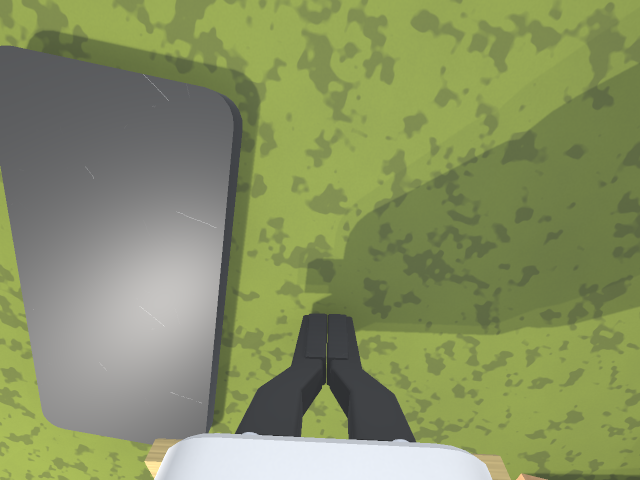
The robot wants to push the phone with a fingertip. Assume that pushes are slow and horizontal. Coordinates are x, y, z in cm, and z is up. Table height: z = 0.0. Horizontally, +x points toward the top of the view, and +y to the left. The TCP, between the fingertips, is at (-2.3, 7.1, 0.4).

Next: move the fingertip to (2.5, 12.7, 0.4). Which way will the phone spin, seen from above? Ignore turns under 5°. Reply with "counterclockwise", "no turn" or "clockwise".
counterclockwise
